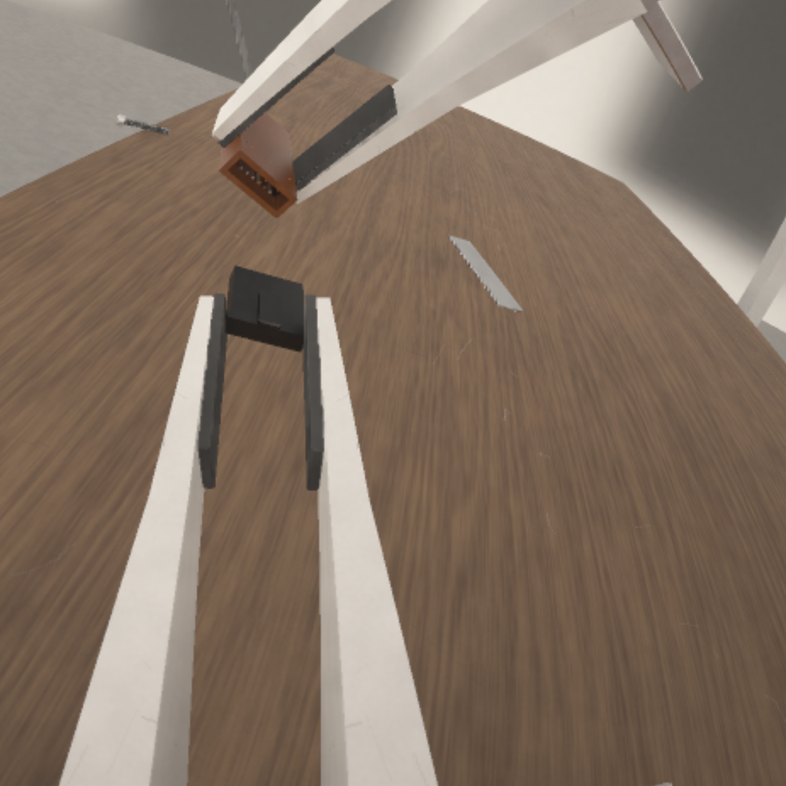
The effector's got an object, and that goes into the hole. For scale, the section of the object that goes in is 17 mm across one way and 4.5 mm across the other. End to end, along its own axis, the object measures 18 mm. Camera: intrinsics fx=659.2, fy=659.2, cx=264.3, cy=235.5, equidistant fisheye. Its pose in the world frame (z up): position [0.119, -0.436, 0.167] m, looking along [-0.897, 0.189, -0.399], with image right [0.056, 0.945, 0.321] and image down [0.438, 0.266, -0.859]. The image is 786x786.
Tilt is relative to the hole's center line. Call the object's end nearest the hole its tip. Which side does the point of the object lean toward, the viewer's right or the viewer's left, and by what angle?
The viewer's right, 2.3°

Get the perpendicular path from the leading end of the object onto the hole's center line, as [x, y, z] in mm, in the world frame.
[1.4, -5.9, 12.8]

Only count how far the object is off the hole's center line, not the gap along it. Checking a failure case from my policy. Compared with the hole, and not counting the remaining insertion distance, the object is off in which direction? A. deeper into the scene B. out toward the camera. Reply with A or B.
A

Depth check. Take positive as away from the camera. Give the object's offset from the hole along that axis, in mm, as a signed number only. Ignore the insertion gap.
+14.1

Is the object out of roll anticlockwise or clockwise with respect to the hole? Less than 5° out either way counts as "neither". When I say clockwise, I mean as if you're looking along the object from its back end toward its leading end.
anticlockwise

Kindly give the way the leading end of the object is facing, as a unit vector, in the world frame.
[-0.98, 0.01, 0.20]

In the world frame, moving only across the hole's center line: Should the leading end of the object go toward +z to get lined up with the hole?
yes

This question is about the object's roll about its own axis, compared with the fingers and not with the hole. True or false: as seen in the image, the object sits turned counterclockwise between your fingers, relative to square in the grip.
False

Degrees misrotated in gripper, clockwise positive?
+18.8°

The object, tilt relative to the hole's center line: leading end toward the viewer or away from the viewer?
toward

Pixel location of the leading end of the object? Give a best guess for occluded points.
(266, 280)

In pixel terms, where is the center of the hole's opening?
(258, 185)

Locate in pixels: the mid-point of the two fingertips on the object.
(265, 316)

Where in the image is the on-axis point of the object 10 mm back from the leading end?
(265, 309)

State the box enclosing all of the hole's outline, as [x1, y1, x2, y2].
[227, 157, 289, 211]

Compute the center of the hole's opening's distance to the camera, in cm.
16.7 cm

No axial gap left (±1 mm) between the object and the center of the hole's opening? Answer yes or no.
no

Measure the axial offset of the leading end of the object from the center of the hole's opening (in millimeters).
21.7

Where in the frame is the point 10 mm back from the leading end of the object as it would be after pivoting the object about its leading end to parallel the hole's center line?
(267, 307)

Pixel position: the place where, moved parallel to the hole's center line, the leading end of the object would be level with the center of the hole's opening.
(264, 232)
